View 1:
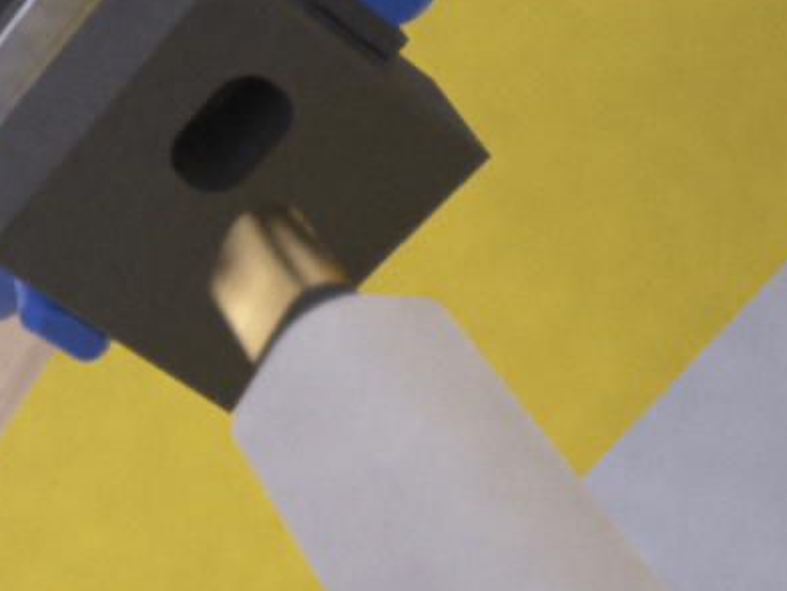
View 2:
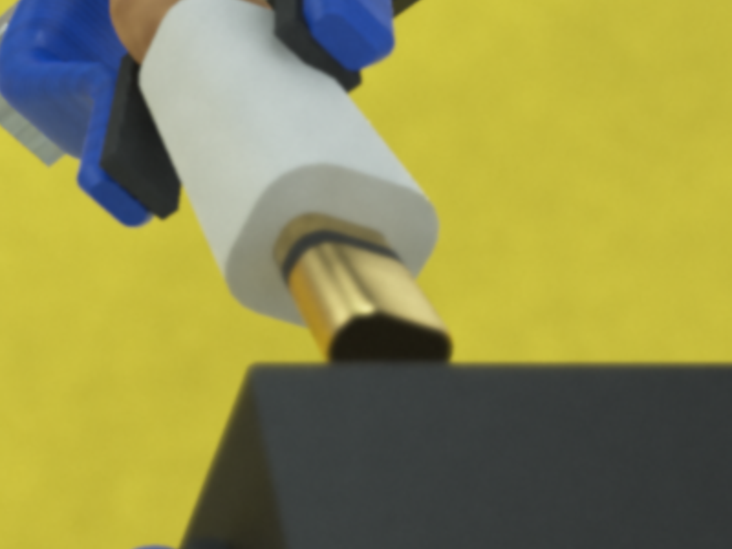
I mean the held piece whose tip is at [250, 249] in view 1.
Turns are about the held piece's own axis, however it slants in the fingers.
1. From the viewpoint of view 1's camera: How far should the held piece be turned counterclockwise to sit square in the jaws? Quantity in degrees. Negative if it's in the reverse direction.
+21
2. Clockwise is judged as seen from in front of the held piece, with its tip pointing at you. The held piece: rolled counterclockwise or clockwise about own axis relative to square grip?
counterclockwise
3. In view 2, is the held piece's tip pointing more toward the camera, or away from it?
toward
